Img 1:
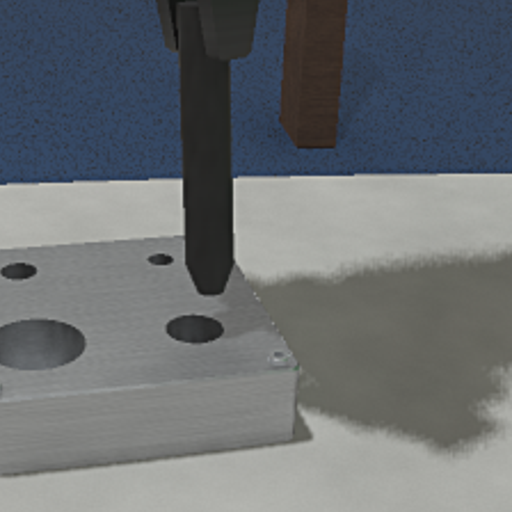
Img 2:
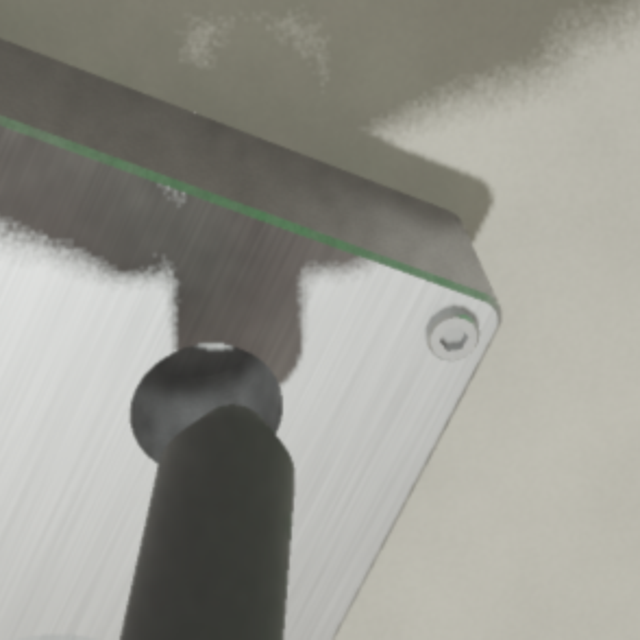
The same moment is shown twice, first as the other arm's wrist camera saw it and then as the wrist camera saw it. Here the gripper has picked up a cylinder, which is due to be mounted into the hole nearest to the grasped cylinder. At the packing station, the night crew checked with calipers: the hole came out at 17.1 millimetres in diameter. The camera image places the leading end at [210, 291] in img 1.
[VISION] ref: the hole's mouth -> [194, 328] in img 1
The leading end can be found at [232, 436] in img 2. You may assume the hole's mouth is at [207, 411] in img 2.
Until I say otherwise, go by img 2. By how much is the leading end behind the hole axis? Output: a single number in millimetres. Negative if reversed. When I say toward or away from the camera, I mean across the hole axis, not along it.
-4
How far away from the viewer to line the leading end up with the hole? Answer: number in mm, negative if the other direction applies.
4
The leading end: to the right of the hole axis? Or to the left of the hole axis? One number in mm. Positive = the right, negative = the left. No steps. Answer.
2
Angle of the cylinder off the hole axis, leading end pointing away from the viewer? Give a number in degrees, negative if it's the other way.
2
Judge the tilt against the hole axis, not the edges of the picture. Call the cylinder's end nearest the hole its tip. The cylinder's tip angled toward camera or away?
away
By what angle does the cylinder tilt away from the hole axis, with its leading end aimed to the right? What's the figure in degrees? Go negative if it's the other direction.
8
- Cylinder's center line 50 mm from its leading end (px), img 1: [205, 119]
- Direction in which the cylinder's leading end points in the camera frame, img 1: [0.02, 0.94, 0.35]
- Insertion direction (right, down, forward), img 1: [-0.05, 0.89, 0.46]
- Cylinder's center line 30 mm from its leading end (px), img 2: [207, 606]
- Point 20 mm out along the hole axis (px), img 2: [217, 511]
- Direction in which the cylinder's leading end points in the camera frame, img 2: [-0.10, -0.33, 0.94]
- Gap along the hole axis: 12 mm
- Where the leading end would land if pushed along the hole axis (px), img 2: [225, 380]
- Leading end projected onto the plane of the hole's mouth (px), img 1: [209, 328]
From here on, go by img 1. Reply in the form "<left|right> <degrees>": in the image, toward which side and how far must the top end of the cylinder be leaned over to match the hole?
right 4
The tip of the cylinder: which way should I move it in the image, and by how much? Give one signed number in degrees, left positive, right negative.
4°
